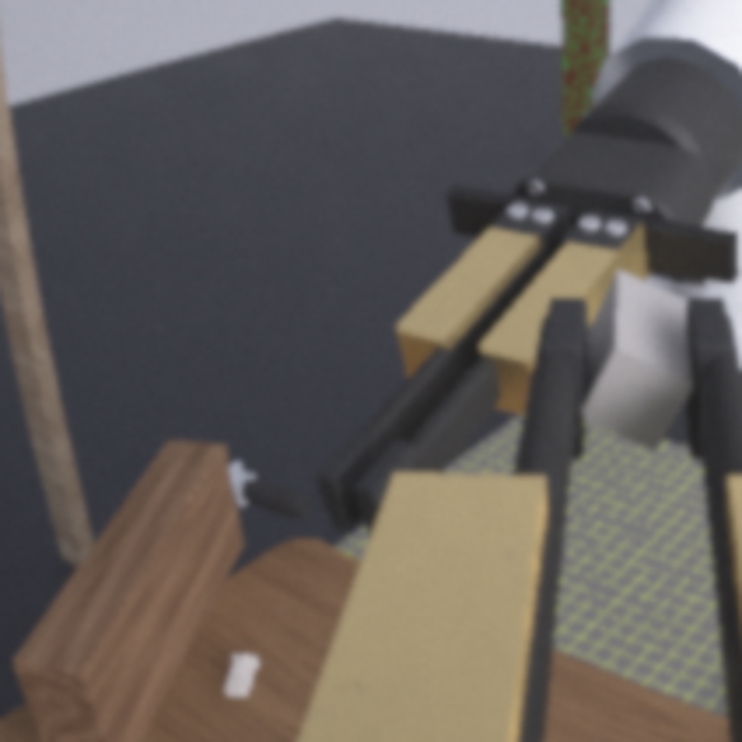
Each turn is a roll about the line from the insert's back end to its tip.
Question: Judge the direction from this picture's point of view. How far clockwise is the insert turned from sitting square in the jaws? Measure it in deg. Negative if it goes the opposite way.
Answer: 26
